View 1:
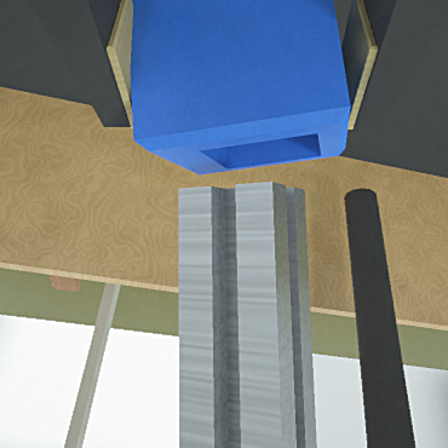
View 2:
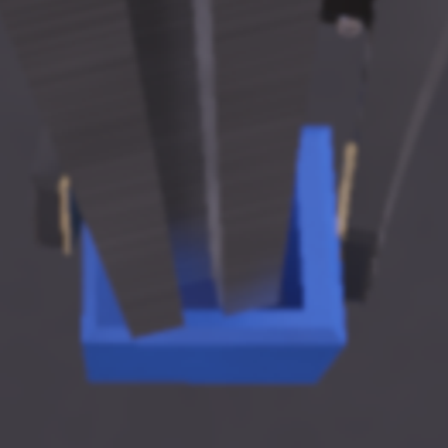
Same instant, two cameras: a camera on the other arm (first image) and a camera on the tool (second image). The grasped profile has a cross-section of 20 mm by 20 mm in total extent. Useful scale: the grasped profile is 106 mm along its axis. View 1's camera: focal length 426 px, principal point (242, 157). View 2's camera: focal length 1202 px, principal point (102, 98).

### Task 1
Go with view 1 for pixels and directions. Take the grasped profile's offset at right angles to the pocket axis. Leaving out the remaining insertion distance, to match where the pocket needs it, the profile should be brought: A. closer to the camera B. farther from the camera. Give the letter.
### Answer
A

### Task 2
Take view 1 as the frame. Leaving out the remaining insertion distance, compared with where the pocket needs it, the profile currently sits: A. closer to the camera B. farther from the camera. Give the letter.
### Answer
B

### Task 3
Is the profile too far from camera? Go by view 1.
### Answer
Yes

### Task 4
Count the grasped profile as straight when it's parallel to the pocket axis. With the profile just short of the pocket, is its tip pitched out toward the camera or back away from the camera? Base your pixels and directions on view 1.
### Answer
Out toward the camera

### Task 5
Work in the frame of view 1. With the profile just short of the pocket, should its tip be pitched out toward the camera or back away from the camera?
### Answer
Back away from the camera

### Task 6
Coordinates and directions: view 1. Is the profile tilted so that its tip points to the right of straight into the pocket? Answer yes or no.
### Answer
yes

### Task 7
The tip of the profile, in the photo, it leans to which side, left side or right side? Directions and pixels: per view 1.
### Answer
right

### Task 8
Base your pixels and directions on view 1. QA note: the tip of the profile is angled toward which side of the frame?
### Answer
Right

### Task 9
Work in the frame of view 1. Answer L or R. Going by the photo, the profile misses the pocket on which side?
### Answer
L
